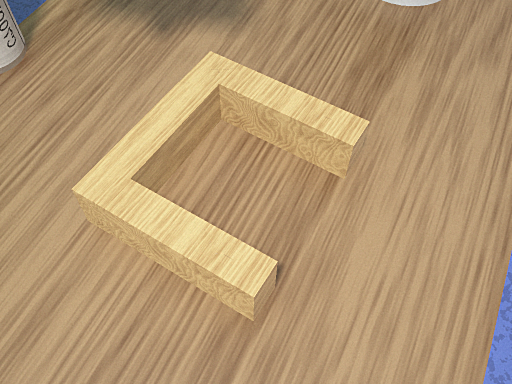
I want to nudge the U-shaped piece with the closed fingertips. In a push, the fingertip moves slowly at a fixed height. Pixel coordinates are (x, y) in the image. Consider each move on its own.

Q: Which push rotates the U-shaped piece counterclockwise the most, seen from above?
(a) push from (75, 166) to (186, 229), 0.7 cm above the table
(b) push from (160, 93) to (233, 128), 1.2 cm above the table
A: (a)

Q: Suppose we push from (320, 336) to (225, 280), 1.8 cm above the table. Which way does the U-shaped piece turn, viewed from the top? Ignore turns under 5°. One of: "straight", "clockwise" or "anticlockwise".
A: clockwise

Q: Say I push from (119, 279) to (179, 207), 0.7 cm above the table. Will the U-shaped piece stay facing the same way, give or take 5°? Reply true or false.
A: true

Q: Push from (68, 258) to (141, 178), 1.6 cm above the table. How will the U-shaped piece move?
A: It slides, and turns clockwise by about 10° (seen from above).

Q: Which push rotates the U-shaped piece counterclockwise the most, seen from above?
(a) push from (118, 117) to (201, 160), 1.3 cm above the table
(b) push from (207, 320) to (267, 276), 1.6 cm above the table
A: (b)

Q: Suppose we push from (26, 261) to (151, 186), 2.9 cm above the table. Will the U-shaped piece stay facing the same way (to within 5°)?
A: Yes.
